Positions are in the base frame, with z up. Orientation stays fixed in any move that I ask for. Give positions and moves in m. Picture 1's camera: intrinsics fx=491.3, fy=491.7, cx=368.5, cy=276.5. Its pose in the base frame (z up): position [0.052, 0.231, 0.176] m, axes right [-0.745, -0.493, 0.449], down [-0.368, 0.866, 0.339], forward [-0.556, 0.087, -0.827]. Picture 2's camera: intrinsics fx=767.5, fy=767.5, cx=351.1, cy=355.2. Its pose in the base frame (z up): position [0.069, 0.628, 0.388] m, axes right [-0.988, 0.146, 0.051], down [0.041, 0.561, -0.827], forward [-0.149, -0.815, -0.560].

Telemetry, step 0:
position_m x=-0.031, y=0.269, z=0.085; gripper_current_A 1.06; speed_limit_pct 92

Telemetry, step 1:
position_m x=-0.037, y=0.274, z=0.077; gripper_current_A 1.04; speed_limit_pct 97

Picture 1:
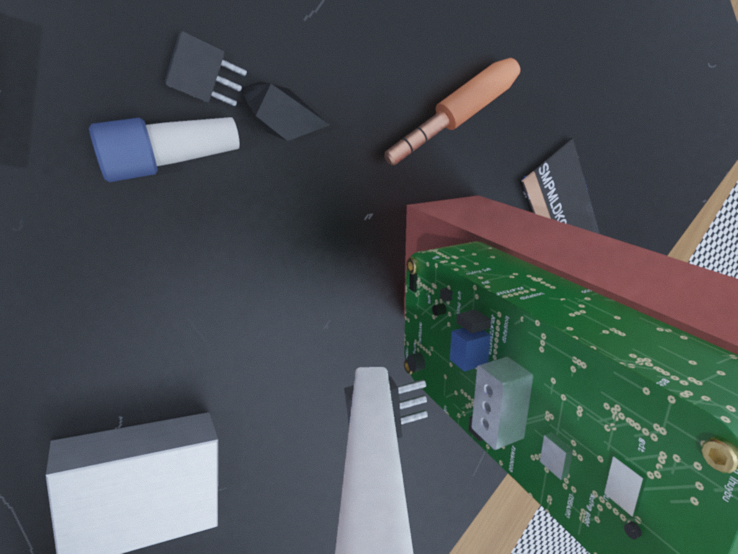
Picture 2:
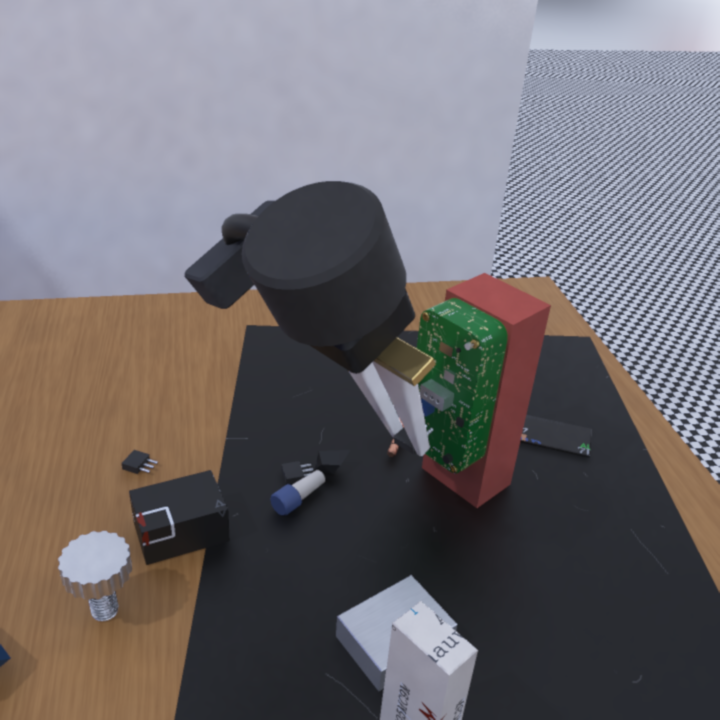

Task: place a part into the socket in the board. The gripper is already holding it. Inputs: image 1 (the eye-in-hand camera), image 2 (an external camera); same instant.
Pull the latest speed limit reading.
97%
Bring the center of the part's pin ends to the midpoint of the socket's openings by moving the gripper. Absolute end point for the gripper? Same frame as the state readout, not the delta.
x=-0.041, y=0.266, z=0.093
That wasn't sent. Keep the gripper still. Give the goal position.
x=-0.037, y=0.274, z=0.077
